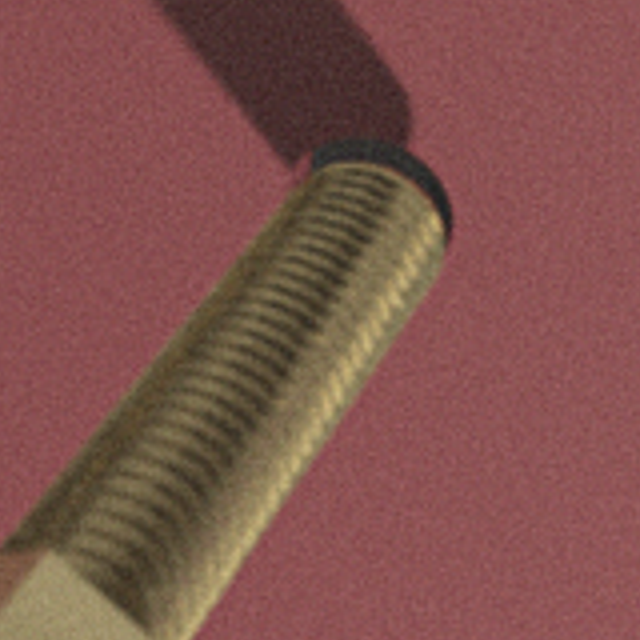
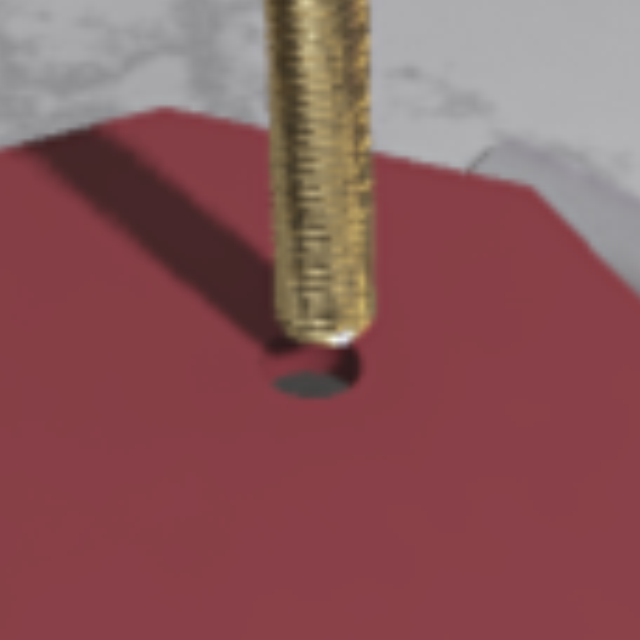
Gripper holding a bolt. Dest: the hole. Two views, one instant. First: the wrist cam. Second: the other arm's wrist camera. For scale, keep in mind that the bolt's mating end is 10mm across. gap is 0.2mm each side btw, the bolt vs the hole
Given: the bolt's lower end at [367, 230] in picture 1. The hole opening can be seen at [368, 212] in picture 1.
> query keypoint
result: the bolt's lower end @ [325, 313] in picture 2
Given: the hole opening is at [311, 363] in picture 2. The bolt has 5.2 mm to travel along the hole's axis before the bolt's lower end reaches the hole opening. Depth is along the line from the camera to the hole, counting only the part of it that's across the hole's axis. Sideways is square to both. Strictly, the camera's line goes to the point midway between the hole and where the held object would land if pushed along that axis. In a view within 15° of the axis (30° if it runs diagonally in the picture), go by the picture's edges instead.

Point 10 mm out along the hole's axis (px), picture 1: [322, 289]
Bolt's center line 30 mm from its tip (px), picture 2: [318, 67]
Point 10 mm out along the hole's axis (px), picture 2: [315, 286]
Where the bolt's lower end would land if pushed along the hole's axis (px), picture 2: [323, 353]
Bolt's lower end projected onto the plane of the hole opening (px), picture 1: [390, 192]
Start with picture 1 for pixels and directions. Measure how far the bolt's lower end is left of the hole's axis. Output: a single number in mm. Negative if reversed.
-0.5
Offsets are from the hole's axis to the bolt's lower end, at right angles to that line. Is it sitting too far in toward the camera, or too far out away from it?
Too far in toward the camera
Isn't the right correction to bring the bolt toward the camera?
No
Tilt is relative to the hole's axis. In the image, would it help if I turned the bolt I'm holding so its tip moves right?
No
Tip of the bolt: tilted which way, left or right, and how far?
3° to the right
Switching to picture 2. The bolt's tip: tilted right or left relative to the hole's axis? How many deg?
Right, 4°
